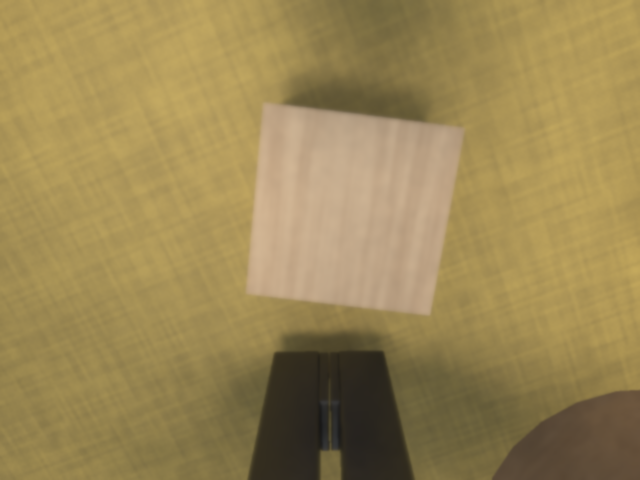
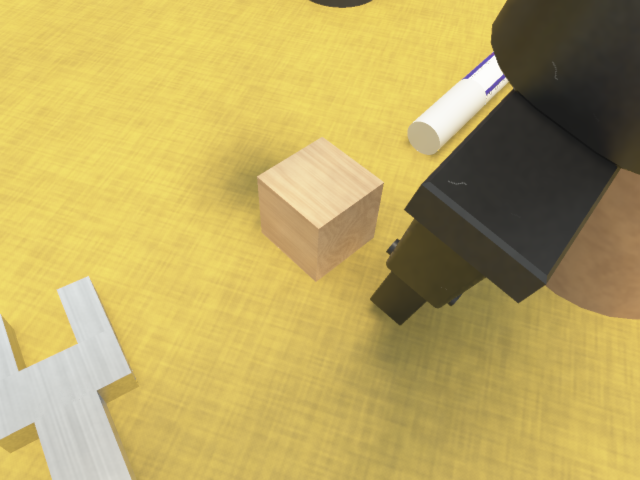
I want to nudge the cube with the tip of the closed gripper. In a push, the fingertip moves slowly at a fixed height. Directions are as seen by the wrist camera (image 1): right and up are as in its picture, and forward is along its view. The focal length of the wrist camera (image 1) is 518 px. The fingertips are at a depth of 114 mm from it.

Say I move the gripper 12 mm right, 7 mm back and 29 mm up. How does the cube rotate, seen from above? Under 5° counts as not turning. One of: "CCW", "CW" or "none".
CCW

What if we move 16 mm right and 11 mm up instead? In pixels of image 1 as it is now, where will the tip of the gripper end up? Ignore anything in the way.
(403, 325)
